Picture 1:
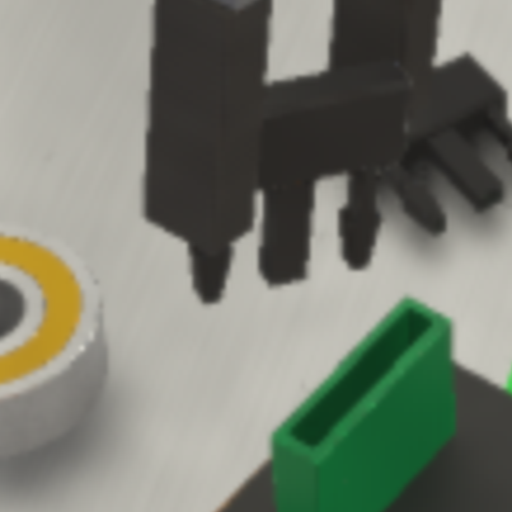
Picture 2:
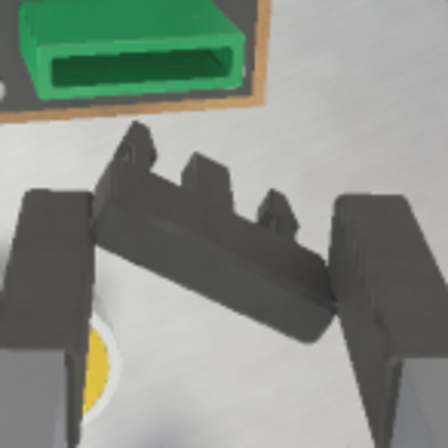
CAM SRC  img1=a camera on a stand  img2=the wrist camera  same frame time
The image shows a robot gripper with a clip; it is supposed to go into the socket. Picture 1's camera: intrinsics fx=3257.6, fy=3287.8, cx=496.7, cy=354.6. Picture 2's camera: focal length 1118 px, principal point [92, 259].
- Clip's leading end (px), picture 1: [282, 277]
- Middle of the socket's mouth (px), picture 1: [362, 376]
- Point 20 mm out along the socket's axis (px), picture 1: [356, 287]
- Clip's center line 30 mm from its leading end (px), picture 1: [297, 107]
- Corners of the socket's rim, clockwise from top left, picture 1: [408, 306], [436, 321], [313, 449], [286, 433]
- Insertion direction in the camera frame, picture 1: [0.01, 0.65, 0.76]
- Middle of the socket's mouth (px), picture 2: [142, 67]
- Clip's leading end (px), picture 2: [204, 169]
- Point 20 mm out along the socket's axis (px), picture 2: [171, 109]
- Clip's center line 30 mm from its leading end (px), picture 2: [214, 264]
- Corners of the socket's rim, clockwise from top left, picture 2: [50, 57], [233, 46], [231, 76], [50, 88]
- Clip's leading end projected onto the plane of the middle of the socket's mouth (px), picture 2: [172, 121]
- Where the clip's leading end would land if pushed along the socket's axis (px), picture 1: [289, 370]
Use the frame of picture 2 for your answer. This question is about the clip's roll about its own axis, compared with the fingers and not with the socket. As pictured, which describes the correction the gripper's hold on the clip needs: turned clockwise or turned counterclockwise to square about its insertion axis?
It needs to be turned counterclockwise.
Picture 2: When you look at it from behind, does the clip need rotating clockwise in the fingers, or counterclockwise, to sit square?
counterclockwise
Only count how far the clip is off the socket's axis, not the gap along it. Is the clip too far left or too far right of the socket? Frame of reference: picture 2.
right
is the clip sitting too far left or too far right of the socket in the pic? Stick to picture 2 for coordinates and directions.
too far right
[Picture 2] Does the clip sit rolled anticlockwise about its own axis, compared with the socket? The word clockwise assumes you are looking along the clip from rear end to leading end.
No
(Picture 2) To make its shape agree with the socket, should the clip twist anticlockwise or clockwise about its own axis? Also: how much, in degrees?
Anticlockwise, 27°
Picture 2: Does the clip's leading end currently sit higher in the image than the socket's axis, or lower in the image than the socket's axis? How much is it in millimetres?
Lower, 9.7 mm
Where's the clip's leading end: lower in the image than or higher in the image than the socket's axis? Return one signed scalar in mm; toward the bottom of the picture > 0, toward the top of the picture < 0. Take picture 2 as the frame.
9.7
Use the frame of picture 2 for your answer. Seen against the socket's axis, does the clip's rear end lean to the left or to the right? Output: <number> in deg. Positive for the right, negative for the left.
-13
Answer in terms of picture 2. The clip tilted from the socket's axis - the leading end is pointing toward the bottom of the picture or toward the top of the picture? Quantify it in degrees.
Up, 1°
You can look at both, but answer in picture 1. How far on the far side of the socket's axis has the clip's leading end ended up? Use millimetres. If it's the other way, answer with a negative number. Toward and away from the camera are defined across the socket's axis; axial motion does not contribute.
2.4
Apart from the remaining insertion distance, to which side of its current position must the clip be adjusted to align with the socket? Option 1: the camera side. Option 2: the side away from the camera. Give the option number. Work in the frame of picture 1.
1
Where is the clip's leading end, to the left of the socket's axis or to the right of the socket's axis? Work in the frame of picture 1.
Left
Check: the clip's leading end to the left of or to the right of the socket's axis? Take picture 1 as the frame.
Left
